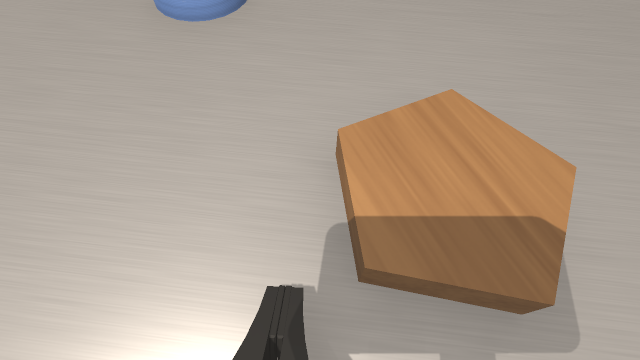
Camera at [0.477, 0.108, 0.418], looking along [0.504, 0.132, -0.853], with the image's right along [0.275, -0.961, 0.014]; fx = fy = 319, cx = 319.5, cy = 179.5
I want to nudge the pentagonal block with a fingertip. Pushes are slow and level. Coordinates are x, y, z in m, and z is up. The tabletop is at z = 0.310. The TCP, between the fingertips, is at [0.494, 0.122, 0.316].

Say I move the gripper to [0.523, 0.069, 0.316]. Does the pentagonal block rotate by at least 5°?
Yes.
